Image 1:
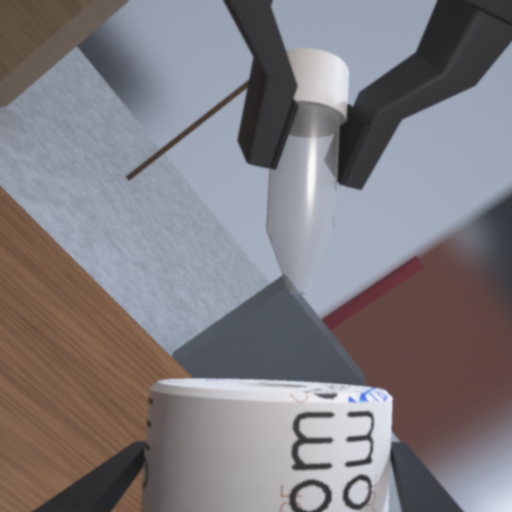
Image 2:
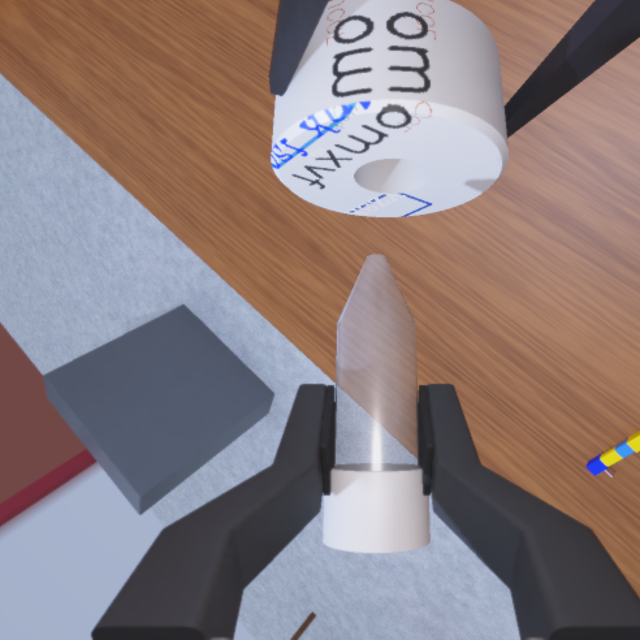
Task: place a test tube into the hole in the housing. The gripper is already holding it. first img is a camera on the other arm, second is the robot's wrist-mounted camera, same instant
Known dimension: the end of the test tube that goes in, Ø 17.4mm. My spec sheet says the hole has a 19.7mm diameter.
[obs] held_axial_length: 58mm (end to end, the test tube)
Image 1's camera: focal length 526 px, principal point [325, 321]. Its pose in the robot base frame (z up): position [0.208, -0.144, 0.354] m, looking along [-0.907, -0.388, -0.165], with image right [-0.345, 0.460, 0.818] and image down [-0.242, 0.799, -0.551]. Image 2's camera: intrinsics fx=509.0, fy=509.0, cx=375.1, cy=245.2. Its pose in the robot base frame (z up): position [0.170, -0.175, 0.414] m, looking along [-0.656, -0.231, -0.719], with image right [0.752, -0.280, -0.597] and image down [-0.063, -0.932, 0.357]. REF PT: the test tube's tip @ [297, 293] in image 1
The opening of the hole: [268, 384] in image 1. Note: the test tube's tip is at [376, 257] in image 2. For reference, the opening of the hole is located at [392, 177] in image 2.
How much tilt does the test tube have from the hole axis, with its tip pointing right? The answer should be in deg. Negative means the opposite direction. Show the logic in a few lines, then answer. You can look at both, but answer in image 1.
Tip at [297, 293]
50 mm back along its center line: [307, 100]
If it were straight, that would be at [307, 100]
The difference has a component of 0.0 px left
At about 3.89 px/mm, that's 0.0 / 3.89 = 0.0 mm
Its rear end leans asin(0.0 / 50) = 0° that way
Final answer: 0
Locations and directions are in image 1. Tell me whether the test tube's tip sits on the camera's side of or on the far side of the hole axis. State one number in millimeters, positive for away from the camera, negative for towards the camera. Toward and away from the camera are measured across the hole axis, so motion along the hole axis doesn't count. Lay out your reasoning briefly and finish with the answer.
Image 1: tip at [297, 293], hole at [268, 384]
Image 2: tip at [376, 257], hole at [392, 177]
Let g be the gap along the axis, d the offset away from image 1's camera, and s the offset to the right in image 1
s ≈ 5.9 mm
In image 1 it looks 23.1 mm out along the axis: 1.0 g + 0.05 d = 23.1
In image 2 it looks -3.9 mm across the axis (right is positive): -0.44 d - 0.9 s = -3.9
Solving: g = 23.3 mm, d = -3.2 mm
Final answer: -3.2
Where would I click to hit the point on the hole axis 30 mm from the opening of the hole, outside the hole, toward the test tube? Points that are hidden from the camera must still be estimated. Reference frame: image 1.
[275, 267]
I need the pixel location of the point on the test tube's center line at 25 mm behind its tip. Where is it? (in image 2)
[376, 367]
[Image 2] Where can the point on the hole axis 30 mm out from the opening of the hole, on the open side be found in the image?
[393, 291]
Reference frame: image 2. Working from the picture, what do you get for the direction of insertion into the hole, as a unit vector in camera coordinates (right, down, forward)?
[0.00, -0.94, 0.33]
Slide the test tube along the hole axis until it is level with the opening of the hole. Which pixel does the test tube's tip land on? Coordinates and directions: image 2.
[376, 167]
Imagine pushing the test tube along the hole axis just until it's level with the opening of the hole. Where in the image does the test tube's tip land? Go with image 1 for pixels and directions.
[292, 386]
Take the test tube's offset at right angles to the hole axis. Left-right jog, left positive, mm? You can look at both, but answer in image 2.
-4.0 mm
